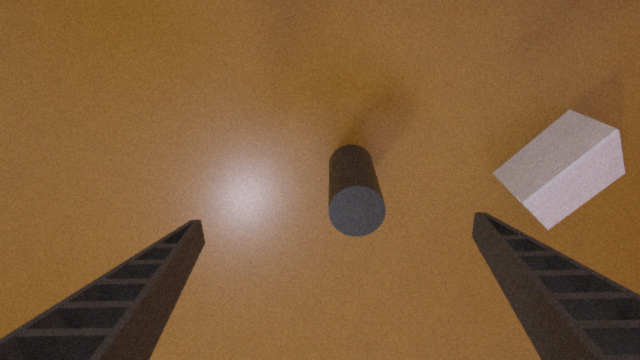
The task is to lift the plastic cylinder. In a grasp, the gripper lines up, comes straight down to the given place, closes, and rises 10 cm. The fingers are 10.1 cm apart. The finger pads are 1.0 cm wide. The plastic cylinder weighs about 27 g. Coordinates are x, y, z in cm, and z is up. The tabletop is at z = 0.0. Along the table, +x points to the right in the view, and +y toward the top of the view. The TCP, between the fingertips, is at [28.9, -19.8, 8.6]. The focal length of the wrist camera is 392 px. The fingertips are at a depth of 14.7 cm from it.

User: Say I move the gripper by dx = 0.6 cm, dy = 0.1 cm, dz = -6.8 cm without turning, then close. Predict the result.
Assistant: It's held firmly, and lifts cleanly.

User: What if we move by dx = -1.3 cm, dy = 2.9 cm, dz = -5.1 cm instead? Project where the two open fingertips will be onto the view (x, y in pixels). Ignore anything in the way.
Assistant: [201, 122] and [417, 114]

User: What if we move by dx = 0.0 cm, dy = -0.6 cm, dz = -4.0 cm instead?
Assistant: [229, 200] and [442, 194]
